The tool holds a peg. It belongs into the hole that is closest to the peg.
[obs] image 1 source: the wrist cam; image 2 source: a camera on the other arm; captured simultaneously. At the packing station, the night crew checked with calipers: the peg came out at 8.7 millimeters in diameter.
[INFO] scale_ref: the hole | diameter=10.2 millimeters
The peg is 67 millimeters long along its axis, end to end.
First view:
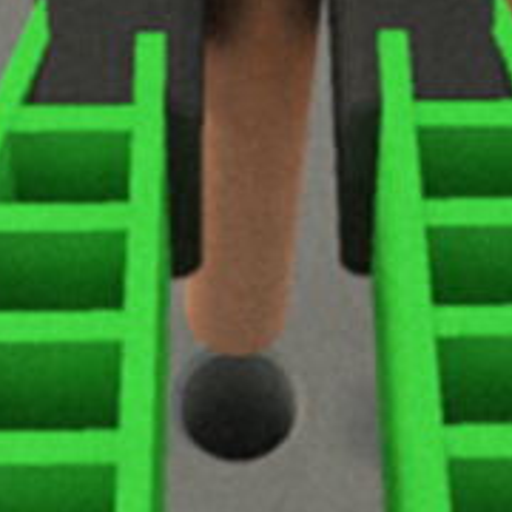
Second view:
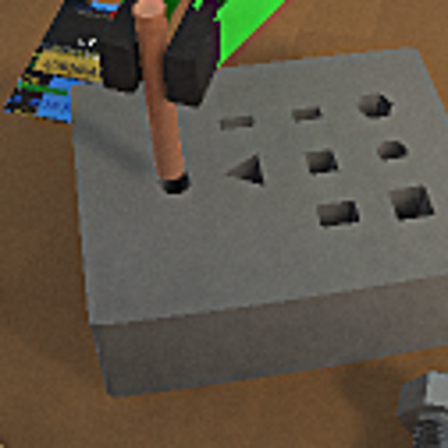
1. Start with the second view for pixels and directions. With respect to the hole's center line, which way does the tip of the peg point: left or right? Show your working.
Tip at (170, 170)
50 mm back along its center line: (154, 53)
If it were straight, that would be at (162, 55)
The difference has a component of 7.9 px left
At about 3.55 px/mm, that's 7.9 / 3.55 = 2.2 mm
Its top leans asin(2.2 / 50) = 3° that way, so its tip points right
Answer: right

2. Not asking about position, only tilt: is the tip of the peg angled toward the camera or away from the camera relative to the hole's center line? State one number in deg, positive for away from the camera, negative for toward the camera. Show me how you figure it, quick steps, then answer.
Tip at (170, 170)
50 mm back along its center line: (154, 53)
If it were straight, that would be at (162, 55)
The difference has a component of 2.2 px away from the camera
At about 2.39 px/mm, that's 2.2 / 2.39 = 0.9 mm
Its top leans asin(0.9 / 50) = 1° that way, so its tip points toward the camera
Answer: -1

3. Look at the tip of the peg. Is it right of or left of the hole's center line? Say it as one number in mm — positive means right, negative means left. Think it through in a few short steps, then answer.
Tip at (170, 170), hole at (174, 180)
Gap along the axis ≈ 9.1 mm
Pushed straight in, it lands at (171, 188)
Its miss has a component of 3.3 px left
Scale that way ≈ 3.07 px/mm
Offset = 3.3 / 3.07 = 1.1 mm
Answer: -1.1

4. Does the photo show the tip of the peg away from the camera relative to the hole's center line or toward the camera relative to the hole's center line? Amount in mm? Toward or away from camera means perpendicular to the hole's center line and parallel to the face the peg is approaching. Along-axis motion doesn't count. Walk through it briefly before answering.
The second view: tip at (170, 170), hole at (174, 180)
The first view: tip at (236, 308), hole at (238, 401)
Let g be the gap along the axis, d the offset away from the second view's camera, and s the offset to the right in the second view
s ≈ -1.1 mm
In the second view it looks 3.3 mm out along the axis: 0.64 g + 0.77 d = 3.3
In the first view it looks 7.3 mm out along the axis: 0.47 g - 0.82 d - 0.32 s = 7.3
Solving: g = 9.1 mm, d = -3.3 mm
Answer: toward, 3.3 mm

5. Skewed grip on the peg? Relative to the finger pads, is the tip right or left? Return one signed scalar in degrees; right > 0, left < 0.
3
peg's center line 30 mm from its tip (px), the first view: (254, 94)
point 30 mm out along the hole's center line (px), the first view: (237, 203)
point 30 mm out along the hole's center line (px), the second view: (170, 117)
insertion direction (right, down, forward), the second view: [-0.04, 0.74, 0.67]
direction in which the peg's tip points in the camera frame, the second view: [0.00, 0.75, 0.66]
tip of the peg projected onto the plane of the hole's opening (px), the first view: (236, 364)

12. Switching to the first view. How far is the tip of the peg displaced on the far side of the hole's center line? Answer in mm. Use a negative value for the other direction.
3.4

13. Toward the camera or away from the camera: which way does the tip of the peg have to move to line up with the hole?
toward
